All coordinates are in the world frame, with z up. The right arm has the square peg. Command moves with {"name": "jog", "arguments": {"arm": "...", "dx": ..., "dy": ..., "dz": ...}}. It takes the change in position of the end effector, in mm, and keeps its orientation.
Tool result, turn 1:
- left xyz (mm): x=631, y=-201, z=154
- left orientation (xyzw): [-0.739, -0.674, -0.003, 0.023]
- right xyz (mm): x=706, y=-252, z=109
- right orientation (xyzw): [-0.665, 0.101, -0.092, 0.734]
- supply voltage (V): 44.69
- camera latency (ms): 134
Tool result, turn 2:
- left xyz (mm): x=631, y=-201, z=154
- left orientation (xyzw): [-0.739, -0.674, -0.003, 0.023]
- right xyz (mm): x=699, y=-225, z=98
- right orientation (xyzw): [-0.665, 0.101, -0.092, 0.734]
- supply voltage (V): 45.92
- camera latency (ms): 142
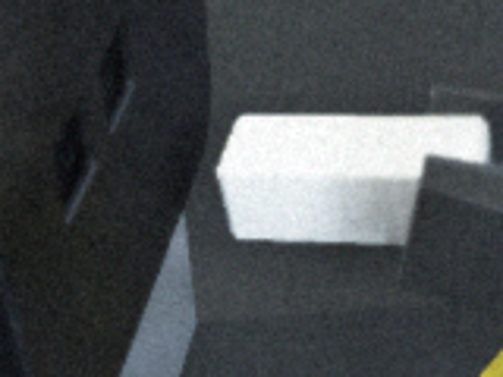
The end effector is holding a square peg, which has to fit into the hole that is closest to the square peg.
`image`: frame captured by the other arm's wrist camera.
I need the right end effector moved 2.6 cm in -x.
{"name": "jog", "arguments": {"arm": "right", "dx": -26, "dy": 0, "dz": 0}}
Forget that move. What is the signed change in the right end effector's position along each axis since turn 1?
x=-7, y=27, z=-11
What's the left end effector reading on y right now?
-201
